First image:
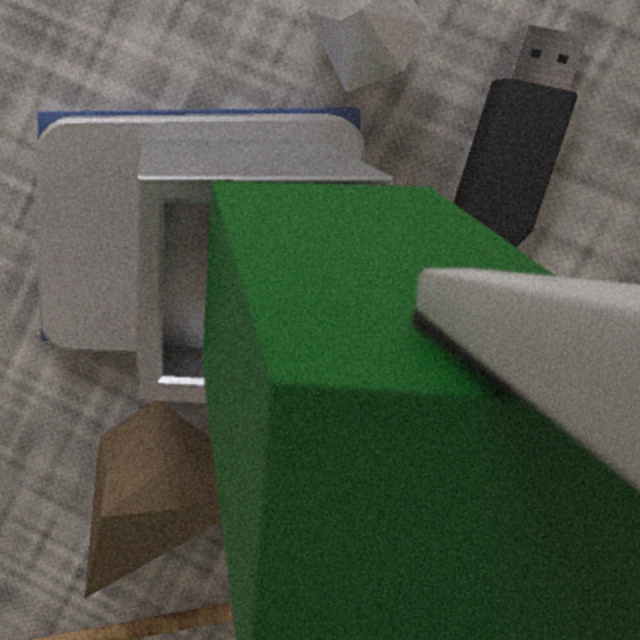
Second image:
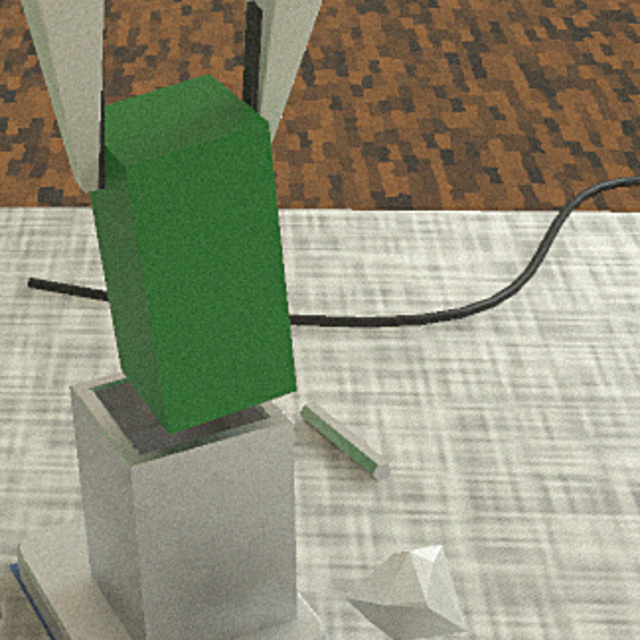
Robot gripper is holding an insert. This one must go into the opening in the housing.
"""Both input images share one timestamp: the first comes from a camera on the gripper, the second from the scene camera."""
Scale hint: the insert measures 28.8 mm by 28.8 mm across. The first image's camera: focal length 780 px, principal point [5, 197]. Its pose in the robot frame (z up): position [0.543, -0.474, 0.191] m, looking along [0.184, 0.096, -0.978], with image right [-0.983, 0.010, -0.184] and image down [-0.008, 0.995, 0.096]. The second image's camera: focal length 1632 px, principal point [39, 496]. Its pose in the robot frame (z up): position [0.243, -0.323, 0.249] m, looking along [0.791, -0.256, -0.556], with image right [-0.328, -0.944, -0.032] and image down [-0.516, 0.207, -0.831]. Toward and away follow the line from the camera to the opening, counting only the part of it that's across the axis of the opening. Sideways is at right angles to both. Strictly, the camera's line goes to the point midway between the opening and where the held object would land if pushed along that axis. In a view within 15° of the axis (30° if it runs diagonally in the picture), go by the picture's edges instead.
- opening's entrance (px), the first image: [258, 295]
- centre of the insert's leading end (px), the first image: [309, 280]
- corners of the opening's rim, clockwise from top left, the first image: [164, 202], [362, 204], [352, 387], [162, 378]
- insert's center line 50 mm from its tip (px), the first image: [421, 491]
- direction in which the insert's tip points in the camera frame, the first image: [0.18, -0.25, 0.95]
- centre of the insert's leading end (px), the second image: [206, 380]
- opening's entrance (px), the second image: [177, 402]
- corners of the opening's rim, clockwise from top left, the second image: [92, 388], [211, 355], [267, 416], [141, 452]
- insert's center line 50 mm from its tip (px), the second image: [176, 168]
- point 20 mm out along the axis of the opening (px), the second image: [172, 322]
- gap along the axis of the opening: 7.5 mm
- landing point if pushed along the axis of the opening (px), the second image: [208, 409]
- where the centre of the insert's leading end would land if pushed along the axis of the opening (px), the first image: [300, 267]
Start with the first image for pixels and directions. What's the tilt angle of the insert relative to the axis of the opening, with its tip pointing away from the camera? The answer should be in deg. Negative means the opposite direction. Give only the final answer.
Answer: -4
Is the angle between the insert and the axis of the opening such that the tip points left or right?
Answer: right
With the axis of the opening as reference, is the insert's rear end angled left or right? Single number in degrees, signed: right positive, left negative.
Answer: -2
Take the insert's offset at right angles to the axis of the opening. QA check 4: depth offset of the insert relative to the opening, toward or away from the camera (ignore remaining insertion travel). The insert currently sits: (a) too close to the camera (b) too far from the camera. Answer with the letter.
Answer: a
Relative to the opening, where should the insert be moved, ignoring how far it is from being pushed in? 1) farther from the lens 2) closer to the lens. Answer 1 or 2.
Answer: 1
